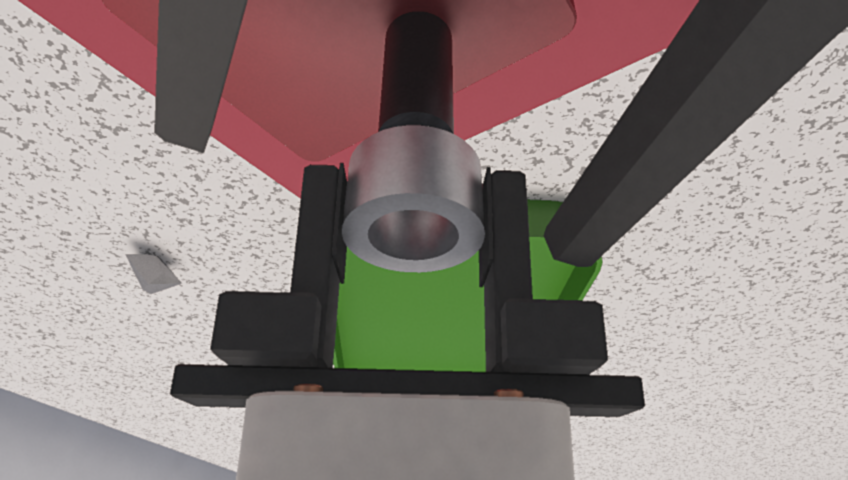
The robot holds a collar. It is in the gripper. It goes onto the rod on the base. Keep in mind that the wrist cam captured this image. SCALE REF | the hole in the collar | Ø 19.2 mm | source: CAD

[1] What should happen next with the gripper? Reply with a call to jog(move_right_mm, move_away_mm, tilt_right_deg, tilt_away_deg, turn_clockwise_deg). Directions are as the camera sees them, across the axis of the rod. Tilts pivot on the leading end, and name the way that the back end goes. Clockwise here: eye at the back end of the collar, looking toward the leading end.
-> jog(0.0, -0.2, 0, 0, 0)
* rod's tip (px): (415, 146)
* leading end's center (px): (415, 171)
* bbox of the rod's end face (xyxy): [385, 125, 445, 165]
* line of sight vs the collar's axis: 50 degrees
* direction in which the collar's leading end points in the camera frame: [0.02, -0.84, 0.55]
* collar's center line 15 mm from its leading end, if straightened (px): (413, 225)
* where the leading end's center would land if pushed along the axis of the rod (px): (415, 146)
